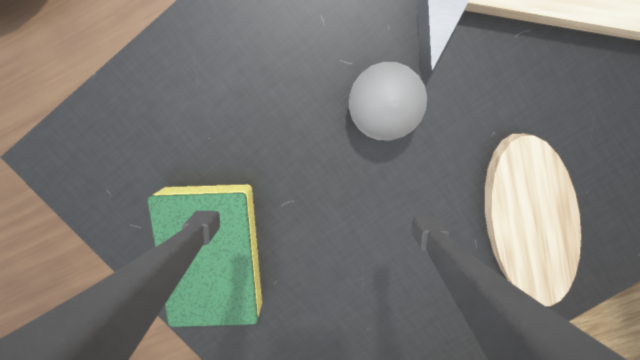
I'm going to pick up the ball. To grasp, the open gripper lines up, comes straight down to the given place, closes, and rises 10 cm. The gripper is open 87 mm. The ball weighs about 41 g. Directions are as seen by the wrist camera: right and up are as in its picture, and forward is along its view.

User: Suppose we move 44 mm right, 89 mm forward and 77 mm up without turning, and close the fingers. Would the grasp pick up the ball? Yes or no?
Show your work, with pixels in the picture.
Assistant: Open fingertips: (317, 97) and (439, 101)
Their height above the table: 9 mm
Way in: clear.
The fingers overlap it by 41 mm from their tips.
Width at the pads: 49 mm
Once gripped, the pads press on it about 5° from head-on.
Weight: about 41 g
Center of mass: (386, 102), 1 mm horizontally from the middle of where it's gripped
The pads can hold that.
Answer: Yes

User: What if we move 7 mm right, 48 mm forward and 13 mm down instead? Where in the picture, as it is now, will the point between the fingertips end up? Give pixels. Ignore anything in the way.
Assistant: (329, 234)

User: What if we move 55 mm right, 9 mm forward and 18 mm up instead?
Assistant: (430, 182)

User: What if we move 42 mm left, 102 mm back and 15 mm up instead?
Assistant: (49, 208)

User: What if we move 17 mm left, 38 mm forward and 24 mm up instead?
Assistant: (287, 171)
